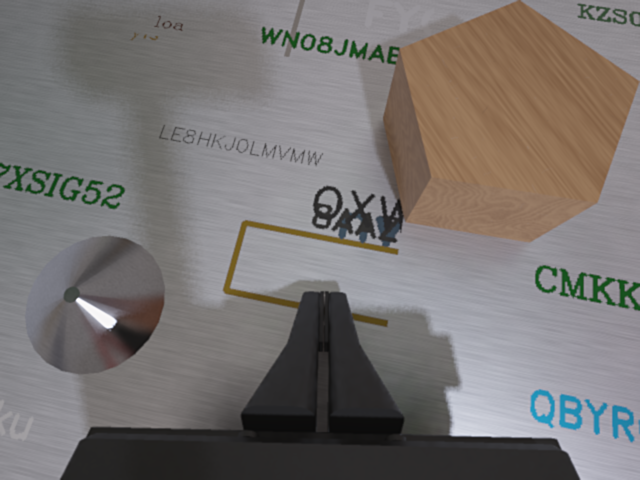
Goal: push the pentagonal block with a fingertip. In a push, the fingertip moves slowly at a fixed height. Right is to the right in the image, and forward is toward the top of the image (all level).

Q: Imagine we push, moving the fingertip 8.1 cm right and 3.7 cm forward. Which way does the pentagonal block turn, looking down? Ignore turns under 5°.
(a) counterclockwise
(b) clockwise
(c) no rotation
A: a

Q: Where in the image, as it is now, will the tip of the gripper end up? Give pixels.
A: [523, 204]

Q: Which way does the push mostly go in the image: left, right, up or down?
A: right

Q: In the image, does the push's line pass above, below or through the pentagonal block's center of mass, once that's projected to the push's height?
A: Below it

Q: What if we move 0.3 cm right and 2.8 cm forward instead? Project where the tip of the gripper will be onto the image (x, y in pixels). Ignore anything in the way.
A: [331, 226]

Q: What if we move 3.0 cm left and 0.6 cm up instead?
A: [240, 293]

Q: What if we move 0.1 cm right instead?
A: [325, 295]
